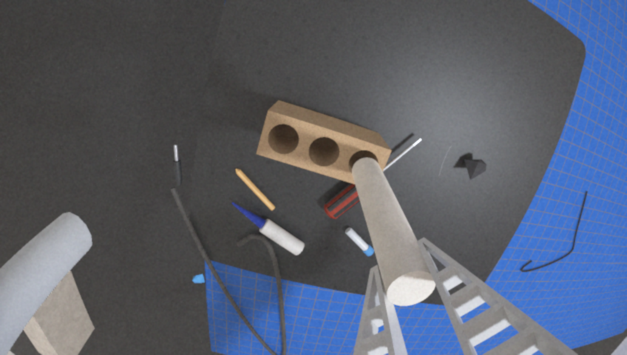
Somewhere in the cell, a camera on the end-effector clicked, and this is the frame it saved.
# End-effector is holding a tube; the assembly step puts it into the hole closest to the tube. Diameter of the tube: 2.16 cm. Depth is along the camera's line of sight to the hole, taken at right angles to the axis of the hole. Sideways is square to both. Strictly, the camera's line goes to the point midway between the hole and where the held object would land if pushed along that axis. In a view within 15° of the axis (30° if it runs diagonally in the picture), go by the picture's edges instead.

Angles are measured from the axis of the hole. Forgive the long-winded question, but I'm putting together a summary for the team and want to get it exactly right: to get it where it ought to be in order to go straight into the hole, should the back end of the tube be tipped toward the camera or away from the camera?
Toward

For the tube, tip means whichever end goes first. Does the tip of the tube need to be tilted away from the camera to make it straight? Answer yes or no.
yes
